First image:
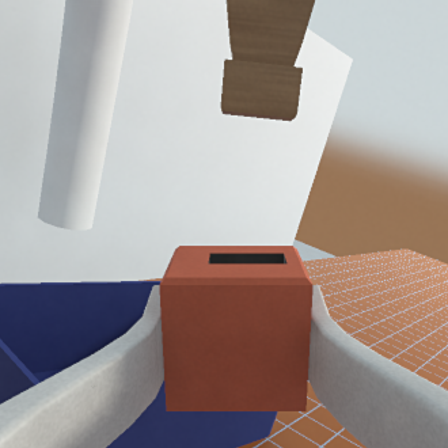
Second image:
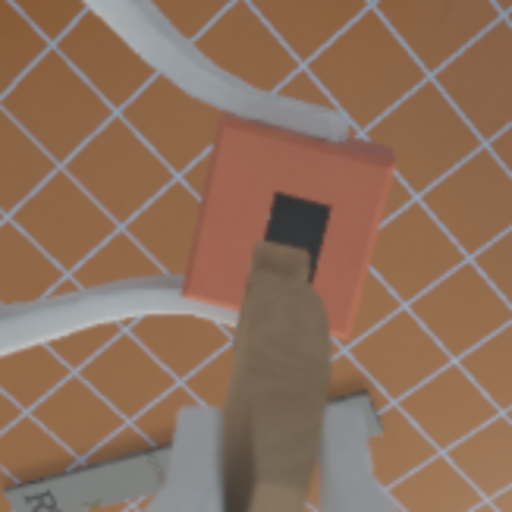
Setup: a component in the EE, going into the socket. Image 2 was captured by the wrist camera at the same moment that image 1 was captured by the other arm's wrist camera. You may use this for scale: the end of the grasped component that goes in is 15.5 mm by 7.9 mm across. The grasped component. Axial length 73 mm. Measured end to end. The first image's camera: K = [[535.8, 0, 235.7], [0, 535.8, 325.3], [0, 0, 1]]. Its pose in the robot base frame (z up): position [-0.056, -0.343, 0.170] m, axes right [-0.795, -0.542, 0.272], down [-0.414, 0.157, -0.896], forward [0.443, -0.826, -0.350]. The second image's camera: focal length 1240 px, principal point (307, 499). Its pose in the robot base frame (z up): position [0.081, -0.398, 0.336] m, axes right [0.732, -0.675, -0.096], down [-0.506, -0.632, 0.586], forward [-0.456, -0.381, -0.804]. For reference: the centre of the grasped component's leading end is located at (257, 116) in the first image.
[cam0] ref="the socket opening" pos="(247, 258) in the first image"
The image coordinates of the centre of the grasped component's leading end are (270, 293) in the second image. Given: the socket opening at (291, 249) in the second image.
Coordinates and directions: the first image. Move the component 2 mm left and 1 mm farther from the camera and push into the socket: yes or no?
No. Tilt the component's tail end 5° left and 6° closer to the camera, pivoting on its tip. Then make that move, and slide it straight in.

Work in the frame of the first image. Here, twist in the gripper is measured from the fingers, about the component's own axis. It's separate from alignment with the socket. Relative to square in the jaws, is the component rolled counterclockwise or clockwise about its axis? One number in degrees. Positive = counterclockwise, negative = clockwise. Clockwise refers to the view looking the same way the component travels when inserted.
-13
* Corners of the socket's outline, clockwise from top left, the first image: (210, 253), (283, 253), (287, 264), (208, 264)
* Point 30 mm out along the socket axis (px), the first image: (248, 119)
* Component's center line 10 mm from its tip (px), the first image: (263, 63)
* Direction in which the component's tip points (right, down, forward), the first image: [-0.10, 0.95, 0.28]
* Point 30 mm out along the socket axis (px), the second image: (280, 282)
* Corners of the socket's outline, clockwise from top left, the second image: (274, 190), (332, 205), (307, 306), (250, 292)
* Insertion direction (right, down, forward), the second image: [0.04, -0.35, 0.94]
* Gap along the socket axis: 31 mm
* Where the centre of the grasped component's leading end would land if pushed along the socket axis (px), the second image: (282, 258)
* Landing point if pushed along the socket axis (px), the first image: (255, 259)

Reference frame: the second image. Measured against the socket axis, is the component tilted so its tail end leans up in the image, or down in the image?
Down

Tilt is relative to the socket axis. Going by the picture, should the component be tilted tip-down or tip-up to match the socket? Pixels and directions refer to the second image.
tip-down
